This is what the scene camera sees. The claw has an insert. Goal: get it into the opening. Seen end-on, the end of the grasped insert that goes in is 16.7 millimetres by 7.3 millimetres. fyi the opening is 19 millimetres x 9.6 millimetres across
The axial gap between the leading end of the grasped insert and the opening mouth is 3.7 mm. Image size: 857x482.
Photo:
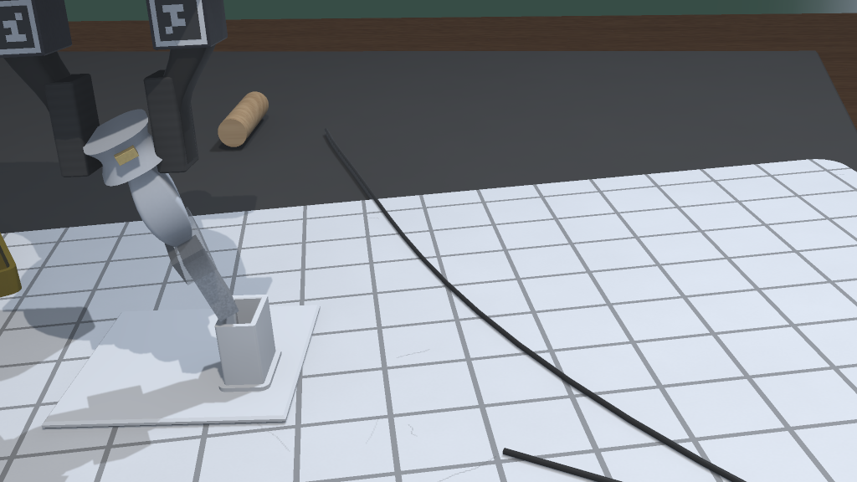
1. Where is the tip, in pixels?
[225, 305]
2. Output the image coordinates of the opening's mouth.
[242, 310]
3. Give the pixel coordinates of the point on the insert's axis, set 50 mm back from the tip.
[151, 189]
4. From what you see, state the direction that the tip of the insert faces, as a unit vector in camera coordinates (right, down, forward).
[0.35, 0.77, 0.53]
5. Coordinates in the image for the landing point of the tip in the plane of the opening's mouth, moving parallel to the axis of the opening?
[226, 315]
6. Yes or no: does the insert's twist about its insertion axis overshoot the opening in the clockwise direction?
No
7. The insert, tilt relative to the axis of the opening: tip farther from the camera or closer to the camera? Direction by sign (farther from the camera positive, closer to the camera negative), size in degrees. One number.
5
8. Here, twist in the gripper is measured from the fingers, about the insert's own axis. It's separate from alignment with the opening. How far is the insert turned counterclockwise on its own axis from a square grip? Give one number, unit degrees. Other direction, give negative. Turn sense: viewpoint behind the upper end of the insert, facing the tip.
25
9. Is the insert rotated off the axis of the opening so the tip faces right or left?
Right
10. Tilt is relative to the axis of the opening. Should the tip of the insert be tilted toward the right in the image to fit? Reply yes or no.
no
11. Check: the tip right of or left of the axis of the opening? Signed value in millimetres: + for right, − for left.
-5.4
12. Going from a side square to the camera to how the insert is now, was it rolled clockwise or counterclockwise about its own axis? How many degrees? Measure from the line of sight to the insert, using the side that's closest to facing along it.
Clockwise, 4°
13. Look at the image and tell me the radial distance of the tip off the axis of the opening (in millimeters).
5.7 mm
